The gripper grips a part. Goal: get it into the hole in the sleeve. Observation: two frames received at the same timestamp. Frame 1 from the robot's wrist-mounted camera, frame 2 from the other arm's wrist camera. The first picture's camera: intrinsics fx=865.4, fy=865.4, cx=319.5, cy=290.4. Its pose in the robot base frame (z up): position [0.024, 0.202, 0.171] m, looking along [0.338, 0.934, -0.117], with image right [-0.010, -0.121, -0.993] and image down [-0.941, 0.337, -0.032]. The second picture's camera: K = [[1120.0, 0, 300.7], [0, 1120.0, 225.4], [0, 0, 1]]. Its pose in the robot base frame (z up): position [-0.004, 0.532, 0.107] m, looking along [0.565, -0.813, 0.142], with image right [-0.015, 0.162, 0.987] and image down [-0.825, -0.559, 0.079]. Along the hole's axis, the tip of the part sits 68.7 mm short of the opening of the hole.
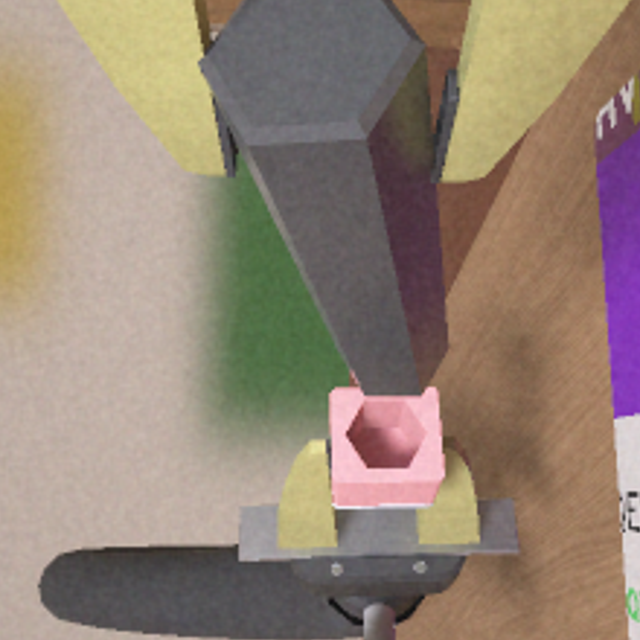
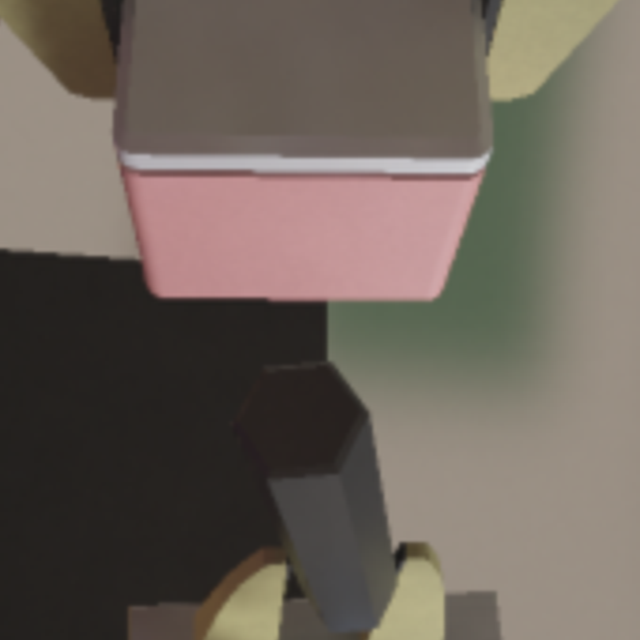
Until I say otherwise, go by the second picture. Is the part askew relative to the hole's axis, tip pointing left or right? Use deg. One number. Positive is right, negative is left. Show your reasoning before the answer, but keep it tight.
Tip at (299, 416)
50 mm back along its center line: (329, 517)
If it were straight, that would be at (292, 489)
The difference has a component of 38.6 px right
At about 5.03 px/mm, that's 38.6 / 5.03 = 7.7 mm
Its rear end leans asin(7.7 / 50) = 9° that way, so its tip points left
=> -9
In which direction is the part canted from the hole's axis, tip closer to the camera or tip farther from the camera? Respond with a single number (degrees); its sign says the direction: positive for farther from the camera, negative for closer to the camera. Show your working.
Tip at (299, 416)
50 mm back along its center line: (329, 517)
If it were straight, that would be at (292, 489)
The difference has a component of 26.3 px closer to the camera
At about 5.06 px/mm, that's 26.3 / 5.06 = 5.2 mm
Its rear end leans asin(5.2 / 50) = 6° that way, so its tip points farther from the camera
=> +6
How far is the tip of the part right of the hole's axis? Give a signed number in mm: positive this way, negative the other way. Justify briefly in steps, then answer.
Tip at (299, 416), hole at (295, 180)
Gap along the axis ≈ 68.7 mm
Pushed straight in, it lands at (317, 224)
Its miss has a component of 24.8 px right
Scale that way ≈ 9.4 px/mm
Offset = 24.8 / 9.4 = 2.6 mm
=> +2.6
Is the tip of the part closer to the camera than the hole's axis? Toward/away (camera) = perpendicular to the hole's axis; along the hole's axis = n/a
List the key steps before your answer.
The second picture: tip at (299, 416), hole at (295, 180)
The first picture: tip at (393, 351), hole at (386, 433)
Let g be the gap along the axis, d the offset away from the second picture's camera, and s the offset to the right in the second picture
s ≈ 2.6 mm
In the second picture it looks 37.7 mm out along the axis: 0.48 g - 0.88 d + 0.02 s = 37.7
In the first picture it looks 16.6 mm out along the axis: 0.32 g + 0.91 d - 0.26 s = 16.6
Solving: g = 68.9 mm, d = -5.2 mm
=> yes
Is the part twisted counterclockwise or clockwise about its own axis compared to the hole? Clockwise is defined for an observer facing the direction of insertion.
clockwise
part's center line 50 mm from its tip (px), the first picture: (366, 256)
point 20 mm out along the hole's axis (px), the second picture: (291, 258)
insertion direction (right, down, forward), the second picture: [0.03, -0.45, -0.89]
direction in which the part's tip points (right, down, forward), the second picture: [-0.12, -0.54, -0.83]
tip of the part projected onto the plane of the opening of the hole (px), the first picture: (378, 452)
